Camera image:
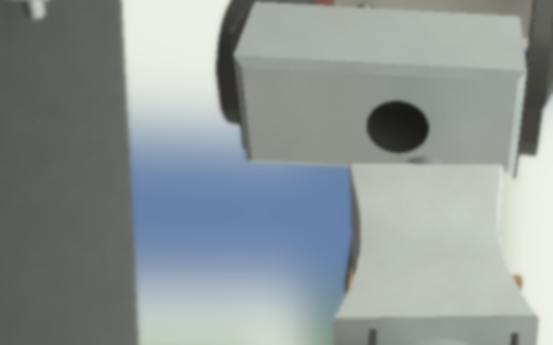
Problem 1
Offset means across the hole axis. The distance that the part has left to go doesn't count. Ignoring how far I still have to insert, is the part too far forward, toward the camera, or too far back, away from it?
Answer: It's too far back.
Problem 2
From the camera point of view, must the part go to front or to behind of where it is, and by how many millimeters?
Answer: To front, 3.9 mm
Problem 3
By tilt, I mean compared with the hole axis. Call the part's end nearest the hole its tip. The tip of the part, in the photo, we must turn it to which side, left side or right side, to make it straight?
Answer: right
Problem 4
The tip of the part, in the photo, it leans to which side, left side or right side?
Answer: left
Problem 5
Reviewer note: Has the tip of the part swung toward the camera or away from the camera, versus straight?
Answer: The tip has swung 10.5° away from the camera.
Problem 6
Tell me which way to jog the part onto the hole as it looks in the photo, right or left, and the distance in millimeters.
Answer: Left, 4.4 millimeters
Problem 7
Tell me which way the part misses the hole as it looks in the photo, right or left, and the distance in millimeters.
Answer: Right, 4.4 millimeters
